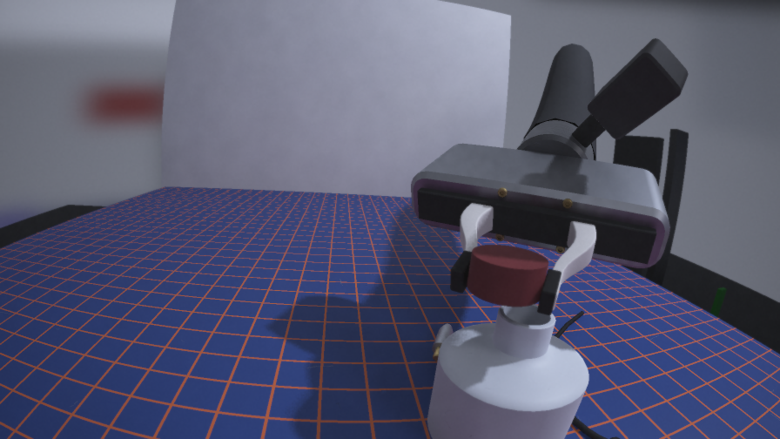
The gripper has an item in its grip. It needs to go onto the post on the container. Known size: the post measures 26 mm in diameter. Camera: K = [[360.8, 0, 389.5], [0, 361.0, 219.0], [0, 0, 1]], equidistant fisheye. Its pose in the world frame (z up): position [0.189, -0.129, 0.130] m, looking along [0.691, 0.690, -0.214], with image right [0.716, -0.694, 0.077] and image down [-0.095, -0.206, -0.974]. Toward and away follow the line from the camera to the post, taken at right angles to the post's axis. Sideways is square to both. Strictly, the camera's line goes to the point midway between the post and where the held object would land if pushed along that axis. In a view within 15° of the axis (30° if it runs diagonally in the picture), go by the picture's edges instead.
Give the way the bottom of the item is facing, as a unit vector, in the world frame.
[0.00, 0.00, -1.00]
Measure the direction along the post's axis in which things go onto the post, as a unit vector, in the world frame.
[0.00, 0.00, -1.00]
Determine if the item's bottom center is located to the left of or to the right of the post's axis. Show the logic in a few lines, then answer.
Bottom at [504, 290], post at [527, 313]
Gap along the axis ≈ 11.9 mm
Pushed straight on, it lands at [499, 316]
Its miss has a component of 27.1 px to the left
Scale that way ≈ 2.31 px/mm
Offset = 27.1 / 2.31 = 11.7 mm
Final answer: Left
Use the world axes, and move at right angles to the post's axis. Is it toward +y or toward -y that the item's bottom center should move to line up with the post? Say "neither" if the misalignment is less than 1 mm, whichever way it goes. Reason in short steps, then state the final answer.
Move to the right ≈ 11.7 mm, along [0.38, -0.93, 0.00]
Move away from the viewer ≈ 8.5 mm, along [0.93, 0.38, 0.00]
y: 11.7 × -0.93 + 8.5 × 0.38 = -7.7 mm
Final answer: -y
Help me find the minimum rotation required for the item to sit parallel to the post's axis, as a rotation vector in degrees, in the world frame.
[0, 0, 0]
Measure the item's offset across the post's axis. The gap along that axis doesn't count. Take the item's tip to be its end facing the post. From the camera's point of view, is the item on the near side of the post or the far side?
The near side.
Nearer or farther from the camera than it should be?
nearer
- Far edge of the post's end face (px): [528, 302]
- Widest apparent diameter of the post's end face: 56 px
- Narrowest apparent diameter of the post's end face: 24 px
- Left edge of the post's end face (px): [499, 308]
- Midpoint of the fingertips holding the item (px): [500, 293]
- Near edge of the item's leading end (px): [499, 305]
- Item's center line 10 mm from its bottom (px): [508, 267]
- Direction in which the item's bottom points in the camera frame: [-0.08, 0.97, 0.21]
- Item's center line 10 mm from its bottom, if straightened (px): [508, 267]
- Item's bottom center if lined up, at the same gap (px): [533, 288]
